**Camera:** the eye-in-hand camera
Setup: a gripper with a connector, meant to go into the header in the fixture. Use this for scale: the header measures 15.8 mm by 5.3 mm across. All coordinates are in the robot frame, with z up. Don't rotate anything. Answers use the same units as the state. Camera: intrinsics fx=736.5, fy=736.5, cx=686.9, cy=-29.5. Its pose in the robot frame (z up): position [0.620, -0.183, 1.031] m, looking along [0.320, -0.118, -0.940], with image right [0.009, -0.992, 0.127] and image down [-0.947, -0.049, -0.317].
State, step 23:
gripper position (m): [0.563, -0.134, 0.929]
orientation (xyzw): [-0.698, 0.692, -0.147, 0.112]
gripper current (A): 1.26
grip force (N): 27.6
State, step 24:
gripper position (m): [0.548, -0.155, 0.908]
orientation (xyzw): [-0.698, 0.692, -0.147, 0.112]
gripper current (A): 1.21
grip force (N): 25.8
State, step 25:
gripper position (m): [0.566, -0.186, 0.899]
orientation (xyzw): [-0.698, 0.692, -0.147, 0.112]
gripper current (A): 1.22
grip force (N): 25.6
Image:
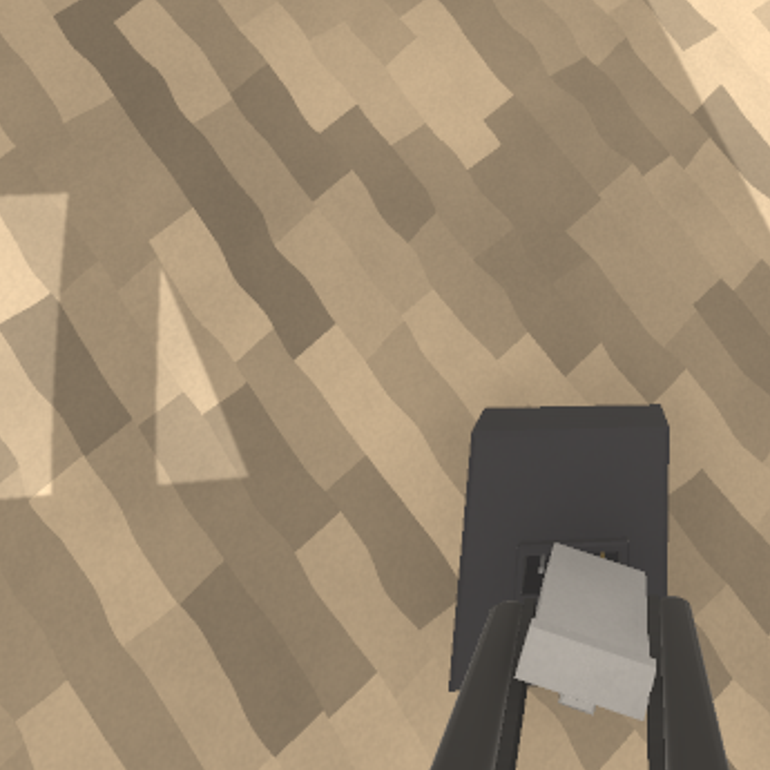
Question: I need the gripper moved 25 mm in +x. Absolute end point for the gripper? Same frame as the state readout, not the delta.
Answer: [0.591, -0.186, 0.899]
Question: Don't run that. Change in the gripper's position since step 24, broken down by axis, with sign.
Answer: [0.018, -0.031, -0.009]
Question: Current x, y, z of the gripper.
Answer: [0.566, -0.186, 0.899]
